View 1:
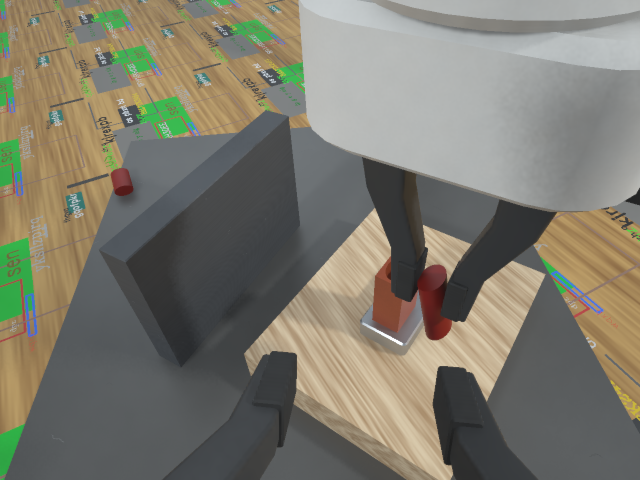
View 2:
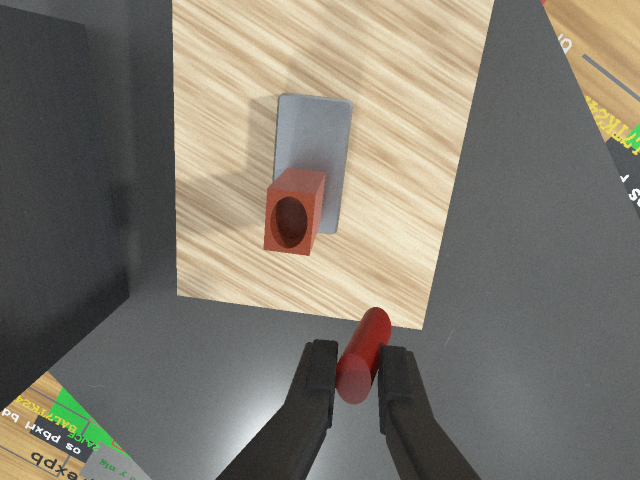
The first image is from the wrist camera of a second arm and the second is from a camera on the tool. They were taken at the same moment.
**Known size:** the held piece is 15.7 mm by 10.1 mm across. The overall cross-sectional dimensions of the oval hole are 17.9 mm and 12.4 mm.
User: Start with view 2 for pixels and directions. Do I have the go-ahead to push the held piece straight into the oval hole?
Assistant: No. Tilt the held piece's back end 15° to the right, pivoting on its tip. Roll it 4° clockwise, as seen from its back end. Move the held piece 34 mm to the left and 27 mm nearer to the camera. Then slide it straight in.
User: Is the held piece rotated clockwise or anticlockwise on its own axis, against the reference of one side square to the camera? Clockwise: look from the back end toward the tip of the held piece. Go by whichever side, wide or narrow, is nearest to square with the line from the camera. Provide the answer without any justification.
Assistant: Anticlockwise
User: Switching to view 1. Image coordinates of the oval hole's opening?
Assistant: [399, 268]
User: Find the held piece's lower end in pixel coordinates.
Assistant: [438, 326]
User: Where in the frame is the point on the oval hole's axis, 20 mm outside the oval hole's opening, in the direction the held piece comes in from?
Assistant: [402, 240]
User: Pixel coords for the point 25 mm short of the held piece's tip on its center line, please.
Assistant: [432, 283]
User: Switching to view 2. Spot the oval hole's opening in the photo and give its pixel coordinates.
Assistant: [288, 223]
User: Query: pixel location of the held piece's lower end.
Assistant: [375, 328]
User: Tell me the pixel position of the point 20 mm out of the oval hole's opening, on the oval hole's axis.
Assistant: [277, 244]
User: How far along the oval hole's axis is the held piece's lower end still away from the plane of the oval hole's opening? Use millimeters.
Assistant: 11 mm
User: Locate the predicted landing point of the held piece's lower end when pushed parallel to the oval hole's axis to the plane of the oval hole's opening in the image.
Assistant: [374, 312]
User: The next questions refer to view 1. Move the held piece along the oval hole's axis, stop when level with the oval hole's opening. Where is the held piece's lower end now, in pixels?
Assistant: [435, 340]
